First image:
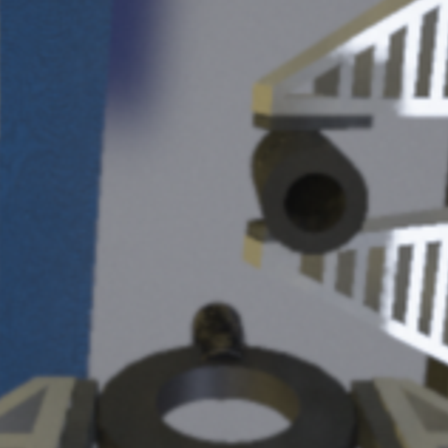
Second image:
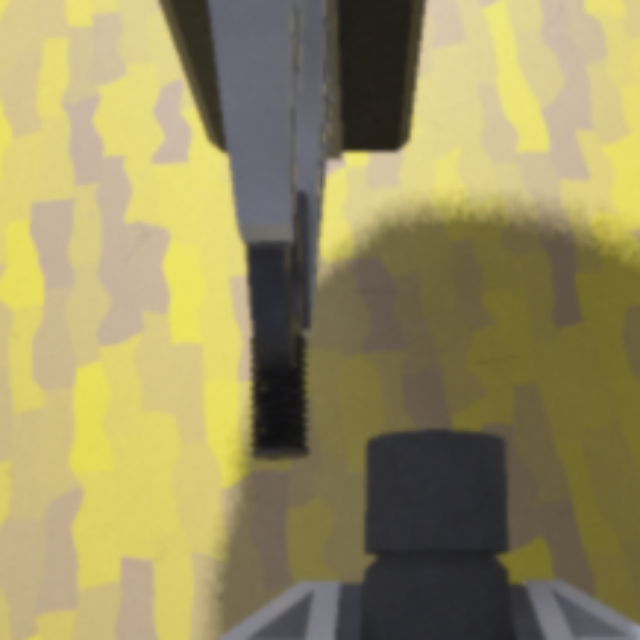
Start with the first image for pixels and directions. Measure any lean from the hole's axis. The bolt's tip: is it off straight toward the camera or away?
Toward, by 4°.
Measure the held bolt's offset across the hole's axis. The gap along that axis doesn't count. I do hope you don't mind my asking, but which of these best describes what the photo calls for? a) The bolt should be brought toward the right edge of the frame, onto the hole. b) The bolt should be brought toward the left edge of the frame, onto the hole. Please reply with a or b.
a
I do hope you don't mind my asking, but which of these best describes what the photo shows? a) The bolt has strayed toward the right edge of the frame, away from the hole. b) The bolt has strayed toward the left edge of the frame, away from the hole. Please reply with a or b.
b
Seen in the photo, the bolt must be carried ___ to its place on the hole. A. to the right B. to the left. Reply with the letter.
A
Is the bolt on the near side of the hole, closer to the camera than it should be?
No
